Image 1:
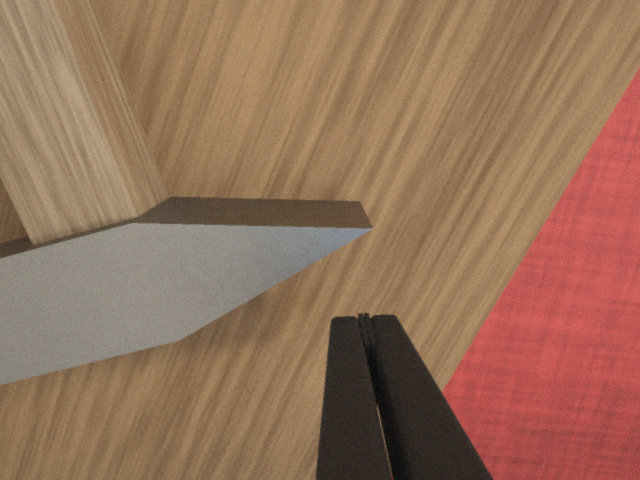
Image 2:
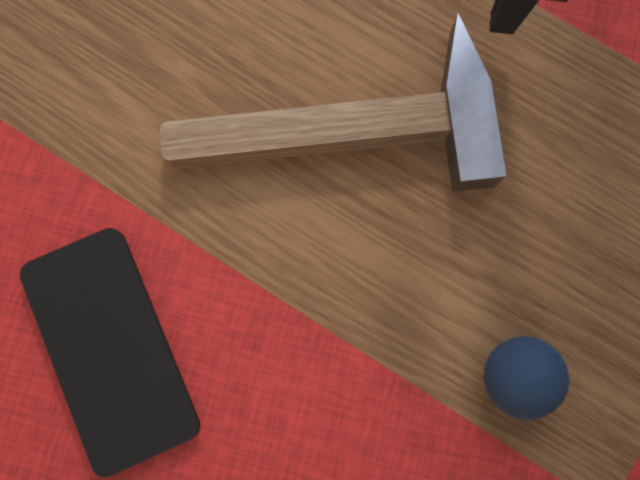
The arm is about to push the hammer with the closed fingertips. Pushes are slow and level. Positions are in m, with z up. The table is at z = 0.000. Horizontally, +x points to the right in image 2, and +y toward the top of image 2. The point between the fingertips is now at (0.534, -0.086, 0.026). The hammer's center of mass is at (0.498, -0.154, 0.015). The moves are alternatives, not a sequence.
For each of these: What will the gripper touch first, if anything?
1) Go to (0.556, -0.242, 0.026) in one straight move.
Nothing
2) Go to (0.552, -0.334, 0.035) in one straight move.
The ball
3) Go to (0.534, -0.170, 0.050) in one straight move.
Nothing
